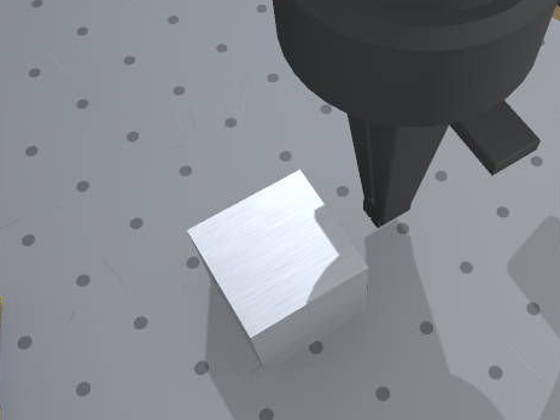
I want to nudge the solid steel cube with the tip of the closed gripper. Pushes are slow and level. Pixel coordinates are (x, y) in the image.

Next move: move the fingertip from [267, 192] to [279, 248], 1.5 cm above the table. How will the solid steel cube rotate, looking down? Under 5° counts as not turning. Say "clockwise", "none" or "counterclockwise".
none
